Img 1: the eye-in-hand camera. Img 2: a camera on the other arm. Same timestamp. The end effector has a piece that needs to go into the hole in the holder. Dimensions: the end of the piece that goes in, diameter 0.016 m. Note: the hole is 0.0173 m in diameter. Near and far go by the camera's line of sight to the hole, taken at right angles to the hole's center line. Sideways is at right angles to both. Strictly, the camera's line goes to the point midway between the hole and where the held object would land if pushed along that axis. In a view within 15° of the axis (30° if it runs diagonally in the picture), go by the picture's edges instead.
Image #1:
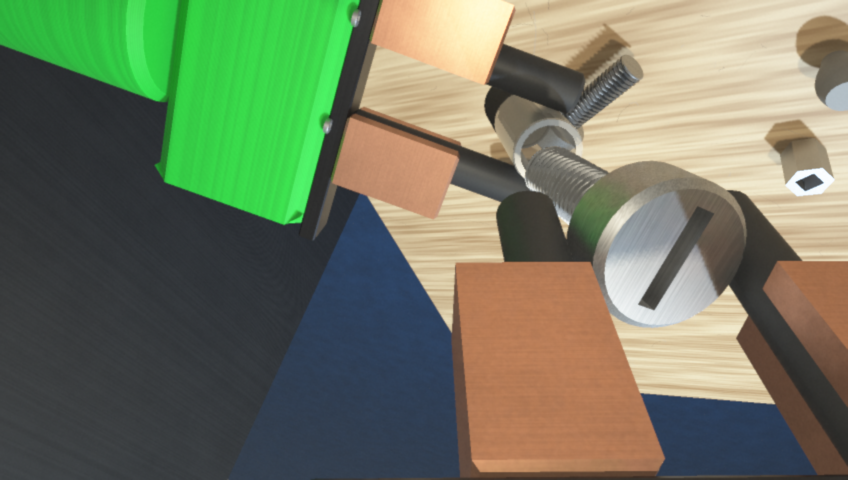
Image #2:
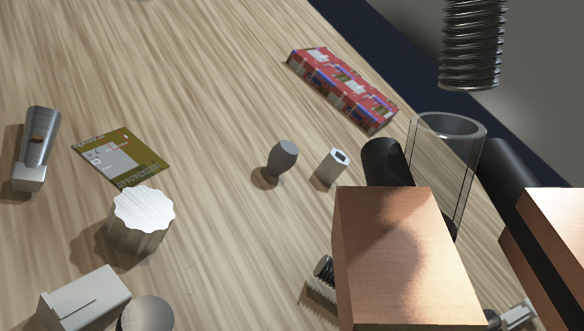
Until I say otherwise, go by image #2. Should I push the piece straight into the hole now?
No. Swing the piece's back end 8° right, pivoting on its tip. Move the piece 3 mm left and 1 mm away from the camera. Then guide it straight in.
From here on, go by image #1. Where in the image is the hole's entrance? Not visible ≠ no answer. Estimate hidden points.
(548, 152)
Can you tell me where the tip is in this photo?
(550, 171)
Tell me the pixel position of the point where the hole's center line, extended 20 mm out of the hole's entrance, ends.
(566, 176)
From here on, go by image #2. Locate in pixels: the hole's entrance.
(447, 123)
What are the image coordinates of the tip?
(467, 85)
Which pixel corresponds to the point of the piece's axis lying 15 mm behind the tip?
(472, 28)
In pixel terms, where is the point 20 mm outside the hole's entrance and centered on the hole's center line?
(463, 55)
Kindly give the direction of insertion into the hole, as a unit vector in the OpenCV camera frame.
[-0.02, 0.88, 0.47]
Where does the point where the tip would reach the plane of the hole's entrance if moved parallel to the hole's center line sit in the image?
(457, 126)
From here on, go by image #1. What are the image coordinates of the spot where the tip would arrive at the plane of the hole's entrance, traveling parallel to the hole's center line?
(540, 157)
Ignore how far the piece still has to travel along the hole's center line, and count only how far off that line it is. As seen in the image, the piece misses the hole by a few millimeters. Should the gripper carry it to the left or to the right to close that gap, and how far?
To the right, 2 mm
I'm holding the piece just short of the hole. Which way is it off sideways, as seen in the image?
Left.
